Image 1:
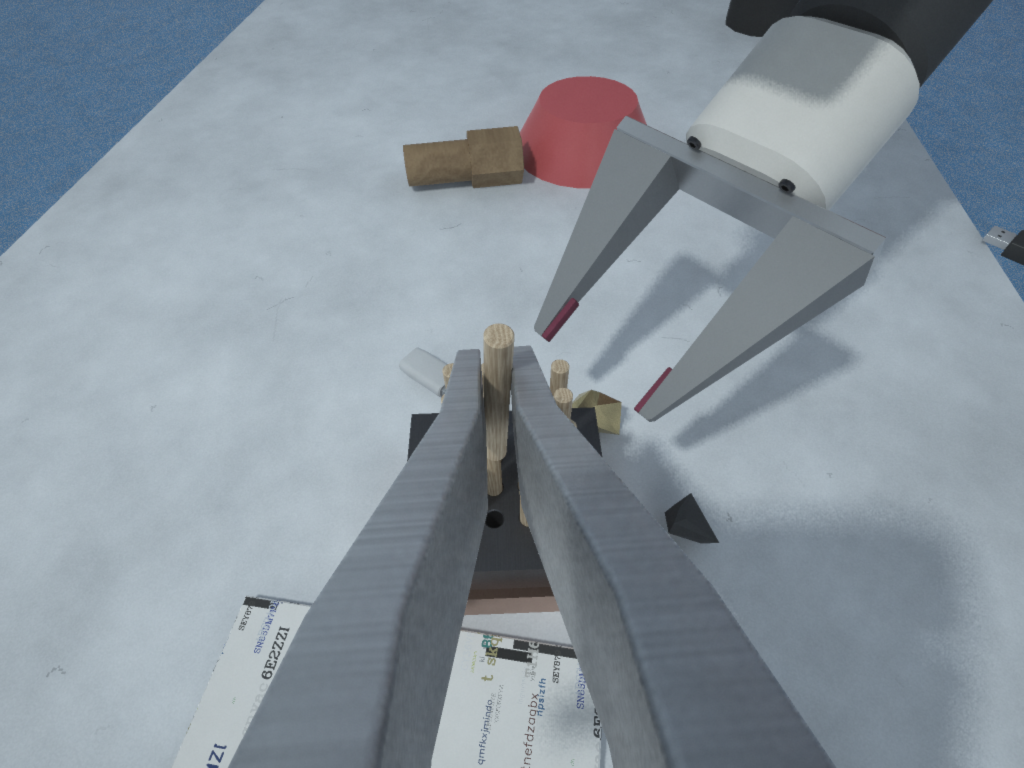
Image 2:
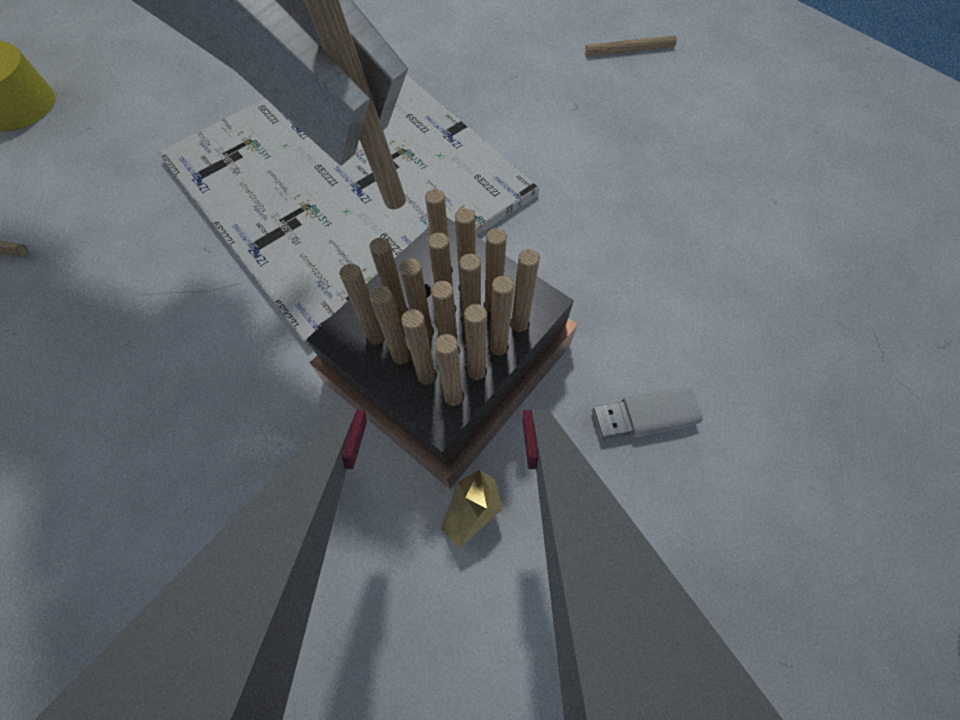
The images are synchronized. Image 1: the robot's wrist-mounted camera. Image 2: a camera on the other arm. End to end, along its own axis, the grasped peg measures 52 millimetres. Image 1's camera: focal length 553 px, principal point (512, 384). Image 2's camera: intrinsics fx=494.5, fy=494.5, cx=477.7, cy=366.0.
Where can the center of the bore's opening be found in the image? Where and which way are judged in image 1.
(494, 518)

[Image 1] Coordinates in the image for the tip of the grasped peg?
(495, 451)

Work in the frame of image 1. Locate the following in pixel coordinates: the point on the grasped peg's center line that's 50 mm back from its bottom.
(498, 340)

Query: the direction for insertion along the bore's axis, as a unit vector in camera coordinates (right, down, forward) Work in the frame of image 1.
[0.02, 0.61, 0.79]

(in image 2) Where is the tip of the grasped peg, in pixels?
(395, 202)

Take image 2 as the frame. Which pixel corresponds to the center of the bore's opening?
(421, 291)

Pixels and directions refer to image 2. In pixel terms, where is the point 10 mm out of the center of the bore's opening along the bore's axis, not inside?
(418, 274)

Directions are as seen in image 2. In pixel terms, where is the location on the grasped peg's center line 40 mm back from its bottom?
(341, 52)

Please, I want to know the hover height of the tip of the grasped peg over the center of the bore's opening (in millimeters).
45 mm

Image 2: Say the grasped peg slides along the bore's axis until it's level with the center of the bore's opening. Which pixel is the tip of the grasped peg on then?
(415, 294)

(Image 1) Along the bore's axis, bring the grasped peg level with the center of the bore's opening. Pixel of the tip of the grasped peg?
(500, 521)

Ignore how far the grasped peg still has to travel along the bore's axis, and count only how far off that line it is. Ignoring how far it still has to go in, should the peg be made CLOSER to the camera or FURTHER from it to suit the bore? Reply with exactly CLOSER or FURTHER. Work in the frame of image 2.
FURTHER

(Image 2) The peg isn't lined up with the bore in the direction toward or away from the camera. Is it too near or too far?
Too near

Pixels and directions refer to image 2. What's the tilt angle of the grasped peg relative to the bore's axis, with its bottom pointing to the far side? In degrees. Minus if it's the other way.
-3.0

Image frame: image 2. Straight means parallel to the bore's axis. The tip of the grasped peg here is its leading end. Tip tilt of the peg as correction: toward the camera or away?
As correction, the tip should be tilted 3.0° away from the camera.

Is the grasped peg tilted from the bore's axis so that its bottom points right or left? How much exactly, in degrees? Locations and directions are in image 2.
Right, 6.1°

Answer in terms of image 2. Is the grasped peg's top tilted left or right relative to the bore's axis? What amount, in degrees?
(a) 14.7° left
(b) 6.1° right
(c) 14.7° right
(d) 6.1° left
d

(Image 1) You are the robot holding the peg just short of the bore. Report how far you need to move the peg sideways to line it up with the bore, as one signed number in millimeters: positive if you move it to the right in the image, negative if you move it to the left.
-2 mm

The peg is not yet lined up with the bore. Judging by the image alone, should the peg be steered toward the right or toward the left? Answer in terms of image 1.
Toward the left
